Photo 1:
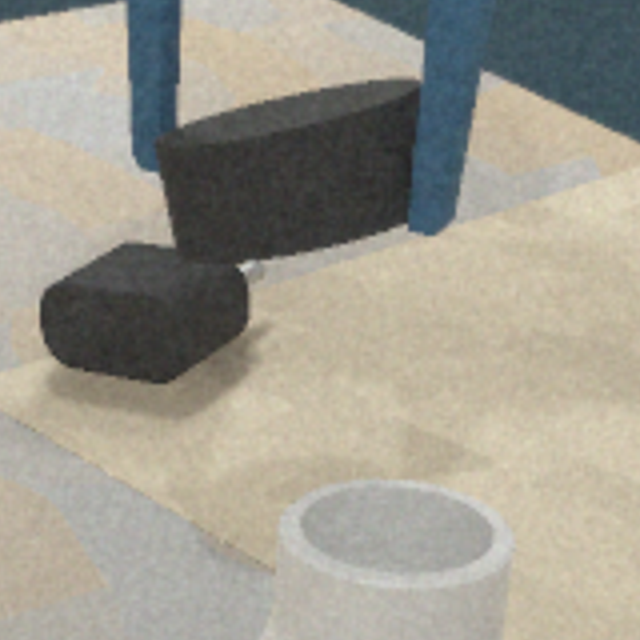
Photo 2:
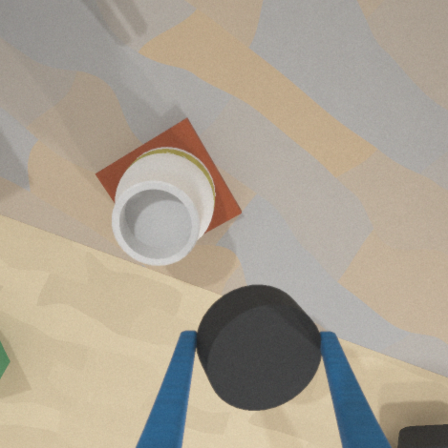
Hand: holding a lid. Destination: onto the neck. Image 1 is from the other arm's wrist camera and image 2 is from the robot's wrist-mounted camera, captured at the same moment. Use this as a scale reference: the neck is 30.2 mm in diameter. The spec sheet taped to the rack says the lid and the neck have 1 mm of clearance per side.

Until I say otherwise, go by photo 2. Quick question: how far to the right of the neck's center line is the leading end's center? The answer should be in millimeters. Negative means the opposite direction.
37.1

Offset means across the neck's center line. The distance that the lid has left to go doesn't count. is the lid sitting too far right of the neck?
yes

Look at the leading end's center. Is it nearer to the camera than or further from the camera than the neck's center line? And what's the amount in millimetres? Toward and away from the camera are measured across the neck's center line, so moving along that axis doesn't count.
24.1 mm further

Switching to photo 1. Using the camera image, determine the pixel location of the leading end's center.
(306, 228)

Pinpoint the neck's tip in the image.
(397, 528)

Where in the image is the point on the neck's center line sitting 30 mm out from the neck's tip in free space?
(421, 302)

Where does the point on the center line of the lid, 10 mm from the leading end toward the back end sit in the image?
(293, 154)

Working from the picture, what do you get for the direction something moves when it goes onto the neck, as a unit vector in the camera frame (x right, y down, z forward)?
[-0.02, 0.82, 0.57]

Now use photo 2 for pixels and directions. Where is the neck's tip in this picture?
(155, 225)

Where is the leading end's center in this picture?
(250, 336)

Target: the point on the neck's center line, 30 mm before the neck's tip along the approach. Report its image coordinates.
(142, 255)

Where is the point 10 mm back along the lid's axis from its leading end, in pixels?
(260, 350)

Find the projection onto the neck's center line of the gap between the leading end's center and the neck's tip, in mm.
24.1

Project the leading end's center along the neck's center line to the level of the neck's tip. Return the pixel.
(250, 305)

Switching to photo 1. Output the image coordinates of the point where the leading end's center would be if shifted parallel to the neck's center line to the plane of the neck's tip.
(295, 391)
